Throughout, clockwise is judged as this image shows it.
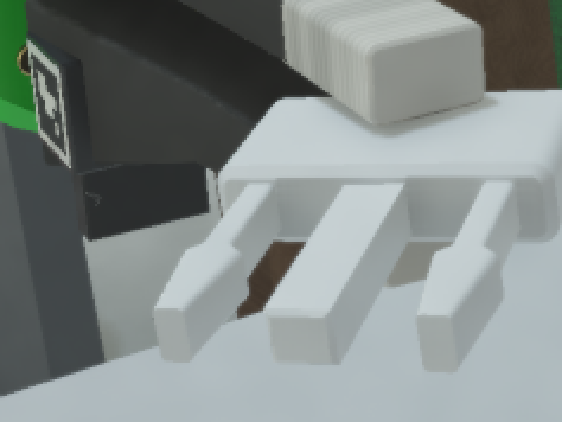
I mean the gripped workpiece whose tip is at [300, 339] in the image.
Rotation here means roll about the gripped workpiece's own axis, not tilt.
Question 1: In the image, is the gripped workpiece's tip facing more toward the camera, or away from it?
Toward
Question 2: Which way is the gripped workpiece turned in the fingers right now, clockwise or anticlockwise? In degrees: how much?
4.6° anticlockwise
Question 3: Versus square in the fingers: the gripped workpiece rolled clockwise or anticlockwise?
Anticlockwise
